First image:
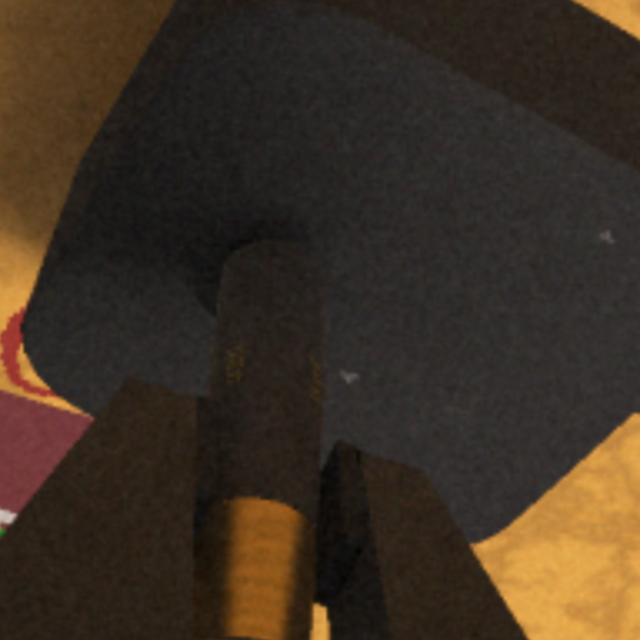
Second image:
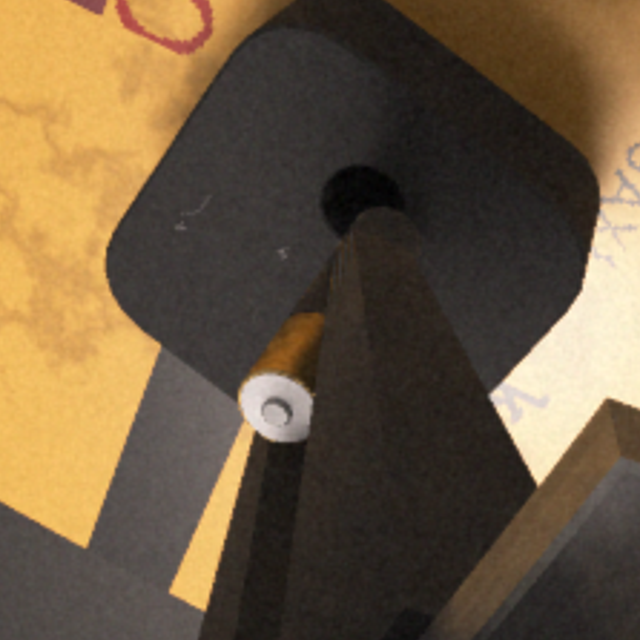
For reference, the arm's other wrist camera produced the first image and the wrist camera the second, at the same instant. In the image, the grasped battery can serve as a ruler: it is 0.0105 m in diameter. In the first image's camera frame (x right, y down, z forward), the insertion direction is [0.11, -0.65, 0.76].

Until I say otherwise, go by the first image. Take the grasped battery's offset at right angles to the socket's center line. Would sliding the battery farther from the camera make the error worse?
No
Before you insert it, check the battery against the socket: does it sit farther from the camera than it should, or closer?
Closer
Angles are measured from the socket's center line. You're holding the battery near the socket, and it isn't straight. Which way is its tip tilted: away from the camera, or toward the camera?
toward
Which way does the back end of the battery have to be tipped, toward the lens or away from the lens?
Toward the lens
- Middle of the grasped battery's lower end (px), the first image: (275, 276)
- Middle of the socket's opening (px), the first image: (251, 289)
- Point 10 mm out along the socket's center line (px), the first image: (236, 360)
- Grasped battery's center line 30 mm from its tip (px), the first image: (254, 530)
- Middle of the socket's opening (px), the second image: (362, 206)
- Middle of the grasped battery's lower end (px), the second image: (387, 238)
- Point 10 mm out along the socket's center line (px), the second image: (343, 233)
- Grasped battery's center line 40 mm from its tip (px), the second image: (290, 390)
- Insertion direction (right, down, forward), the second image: [0.24, -0.37, 0.90]
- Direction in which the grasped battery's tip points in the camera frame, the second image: [0.29, -0.42, 0.86]
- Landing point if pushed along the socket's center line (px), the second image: (392, 230)
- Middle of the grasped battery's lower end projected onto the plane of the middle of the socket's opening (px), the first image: (279, 255)
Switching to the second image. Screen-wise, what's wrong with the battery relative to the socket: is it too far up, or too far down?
It's too far down on the screen.
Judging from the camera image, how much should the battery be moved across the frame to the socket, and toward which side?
4.5 mm toward the left
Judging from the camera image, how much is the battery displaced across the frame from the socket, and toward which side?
4.5 mm toward the right
